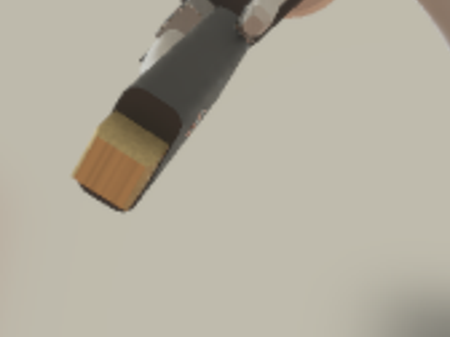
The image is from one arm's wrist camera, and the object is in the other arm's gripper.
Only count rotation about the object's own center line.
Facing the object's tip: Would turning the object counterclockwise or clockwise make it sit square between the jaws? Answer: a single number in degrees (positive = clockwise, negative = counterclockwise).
14
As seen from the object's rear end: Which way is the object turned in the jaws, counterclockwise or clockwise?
clockwise
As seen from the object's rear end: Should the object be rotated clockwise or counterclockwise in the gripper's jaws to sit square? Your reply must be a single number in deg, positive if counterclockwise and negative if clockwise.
14
